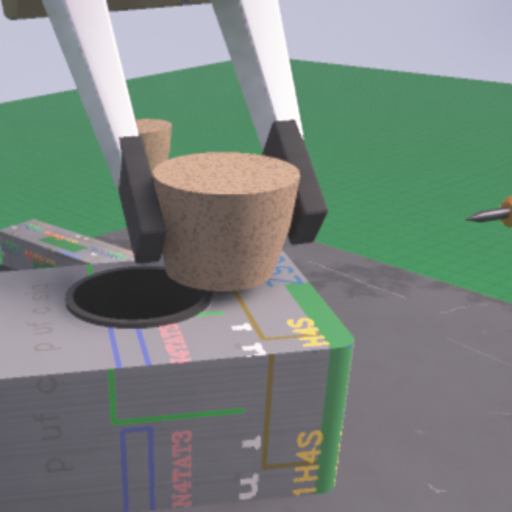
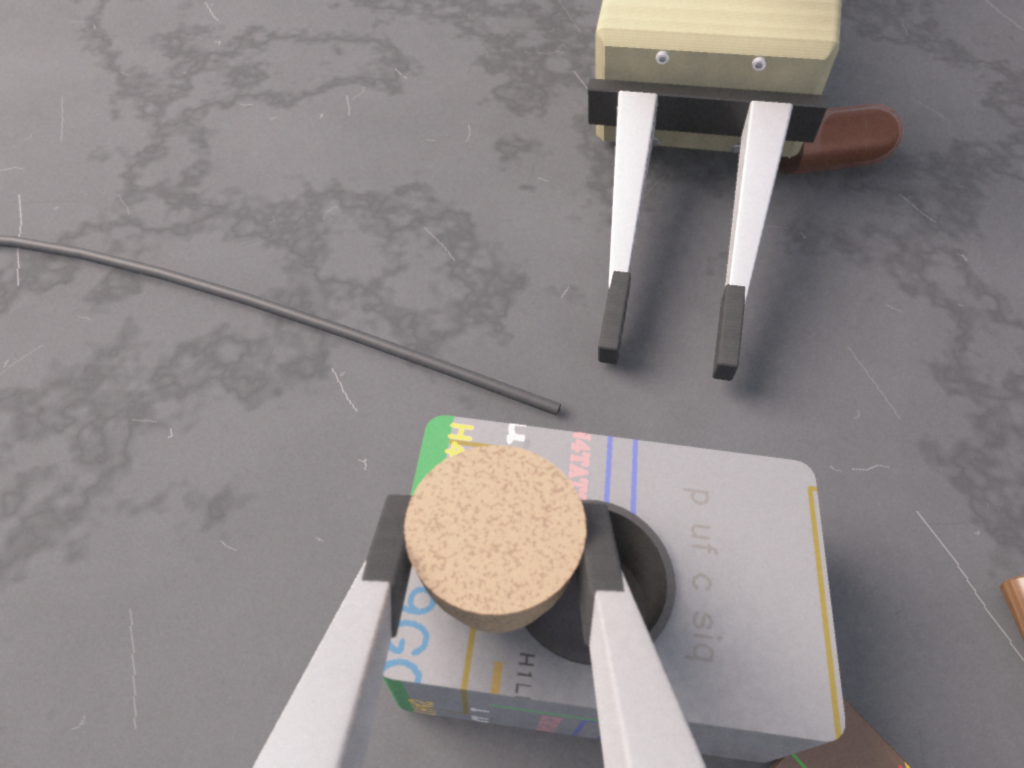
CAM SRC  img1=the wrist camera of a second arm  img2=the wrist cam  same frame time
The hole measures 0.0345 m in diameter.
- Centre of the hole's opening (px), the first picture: [138, 292]
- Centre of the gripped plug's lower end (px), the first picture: [219, 269]
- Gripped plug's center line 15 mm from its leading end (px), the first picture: [223, 212]
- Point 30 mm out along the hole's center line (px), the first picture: [134, 174]
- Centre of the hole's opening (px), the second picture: [592, 576]
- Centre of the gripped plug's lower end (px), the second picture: [496, 569]
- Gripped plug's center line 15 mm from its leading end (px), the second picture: [495, 543]
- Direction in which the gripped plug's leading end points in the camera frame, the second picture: [-0.01, 0.58, 0.82]
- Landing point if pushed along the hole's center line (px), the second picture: [496, 574]
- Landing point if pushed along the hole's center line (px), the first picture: [218, 281]

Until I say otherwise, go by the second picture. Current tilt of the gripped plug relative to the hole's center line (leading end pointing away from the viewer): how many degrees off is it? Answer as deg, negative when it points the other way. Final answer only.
-1

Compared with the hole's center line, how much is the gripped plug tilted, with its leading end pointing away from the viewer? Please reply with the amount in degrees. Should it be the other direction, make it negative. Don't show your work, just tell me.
-1

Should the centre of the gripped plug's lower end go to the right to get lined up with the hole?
Yes

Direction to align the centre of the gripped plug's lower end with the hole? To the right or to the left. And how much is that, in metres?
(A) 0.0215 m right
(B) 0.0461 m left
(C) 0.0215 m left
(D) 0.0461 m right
A

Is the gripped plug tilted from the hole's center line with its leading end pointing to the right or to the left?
Right

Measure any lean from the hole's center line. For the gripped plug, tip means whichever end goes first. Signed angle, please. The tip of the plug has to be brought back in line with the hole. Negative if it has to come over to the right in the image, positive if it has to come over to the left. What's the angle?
2°
